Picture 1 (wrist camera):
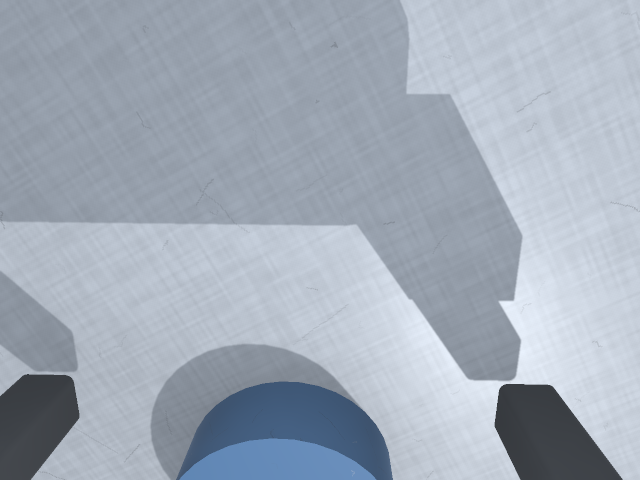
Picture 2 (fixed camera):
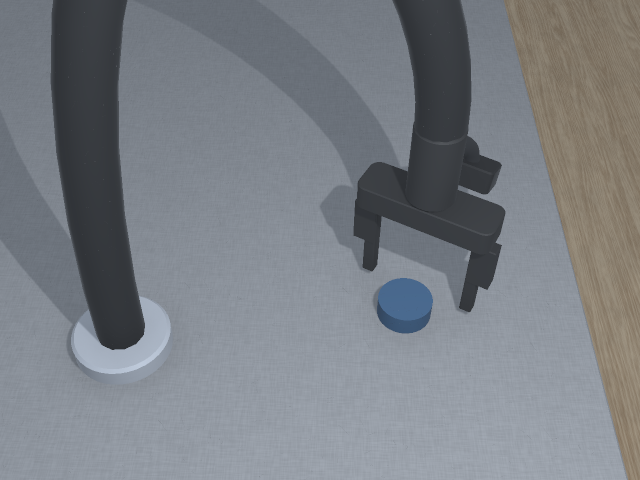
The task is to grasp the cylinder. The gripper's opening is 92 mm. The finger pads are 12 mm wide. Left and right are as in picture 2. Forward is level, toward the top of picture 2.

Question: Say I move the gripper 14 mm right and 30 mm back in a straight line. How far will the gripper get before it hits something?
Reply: About 27 mm
